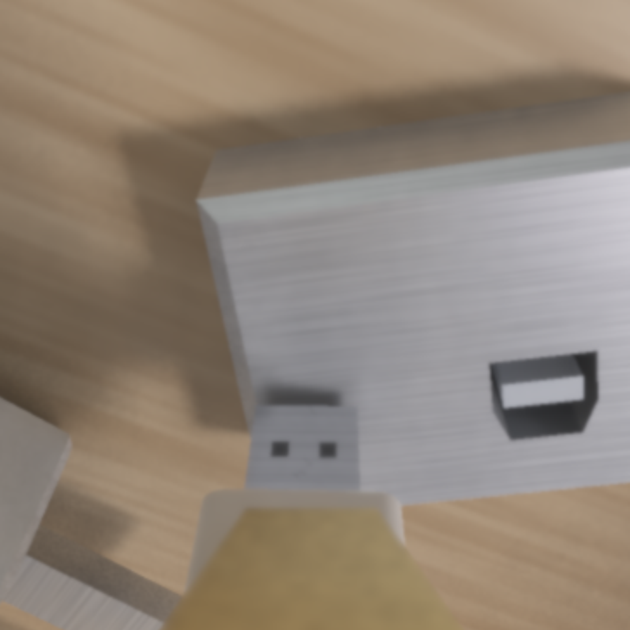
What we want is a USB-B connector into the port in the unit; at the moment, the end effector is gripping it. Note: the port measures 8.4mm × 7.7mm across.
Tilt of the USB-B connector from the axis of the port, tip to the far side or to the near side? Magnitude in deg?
1° to the near side
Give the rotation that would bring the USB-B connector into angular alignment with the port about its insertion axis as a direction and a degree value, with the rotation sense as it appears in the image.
anticlockwise 9 deg
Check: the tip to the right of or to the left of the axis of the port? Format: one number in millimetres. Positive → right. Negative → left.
-19
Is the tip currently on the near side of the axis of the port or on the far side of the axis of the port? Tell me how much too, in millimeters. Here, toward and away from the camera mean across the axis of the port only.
0 mm
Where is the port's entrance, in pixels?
[544, 397]
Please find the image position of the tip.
[306, 441]
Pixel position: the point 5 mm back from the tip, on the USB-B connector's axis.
[304, 482]
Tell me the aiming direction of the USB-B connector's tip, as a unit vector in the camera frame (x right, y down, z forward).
[0.02, -0.47, 0.88]
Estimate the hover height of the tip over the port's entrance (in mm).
1
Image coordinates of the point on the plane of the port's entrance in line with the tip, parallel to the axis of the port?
[307, 430]
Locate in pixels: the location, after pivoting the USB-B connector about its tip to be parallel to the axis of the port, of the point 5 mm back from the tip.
[304, 480]
